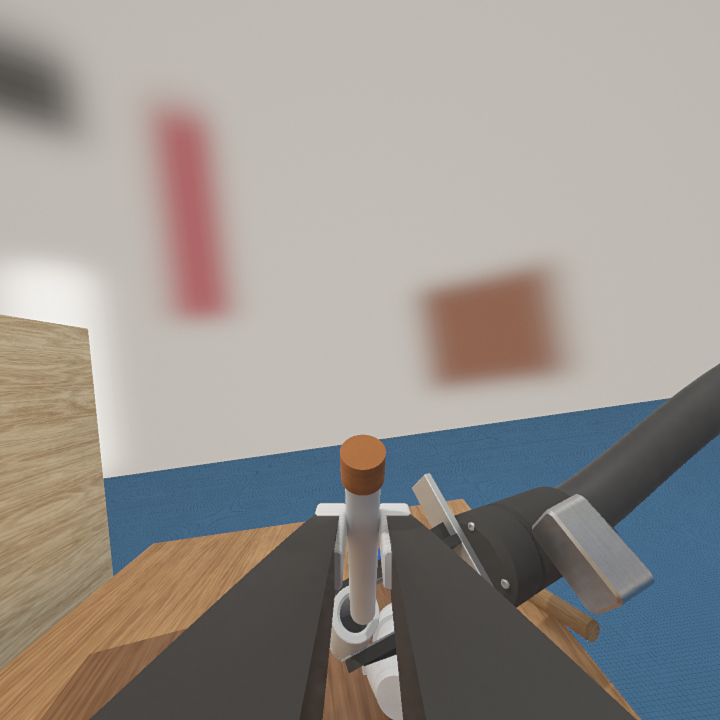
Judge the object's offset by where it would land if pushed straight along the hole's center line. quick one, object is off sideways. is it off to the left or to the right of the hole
to the right

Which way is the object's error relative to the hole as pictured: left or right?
Right

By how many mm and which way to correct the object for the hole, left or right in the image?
2.2 mm left

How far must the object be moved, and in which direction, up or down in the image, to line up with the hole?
1.8 mm up

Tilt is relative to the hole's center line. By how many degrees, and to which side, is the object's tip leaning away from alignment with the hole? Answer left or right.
5 degrees, right

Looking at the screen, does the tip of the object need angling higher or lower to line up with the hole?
Higher

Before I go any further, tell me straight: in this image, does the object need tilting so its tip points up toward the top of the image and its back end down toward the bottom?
Yes
